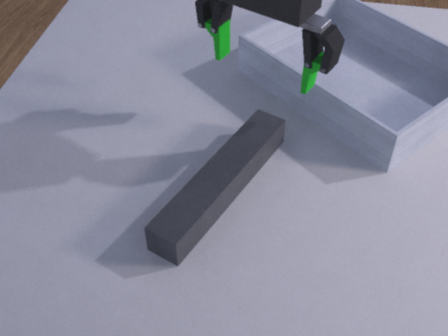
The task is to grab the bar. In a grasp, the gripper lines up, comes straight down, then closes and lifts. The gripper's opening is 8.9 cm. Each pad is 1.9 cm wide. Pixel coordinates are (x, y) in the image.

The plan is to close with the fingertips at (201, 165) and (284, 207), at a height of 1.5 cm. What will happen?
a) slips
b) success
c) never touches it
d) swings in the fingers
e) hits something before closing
b
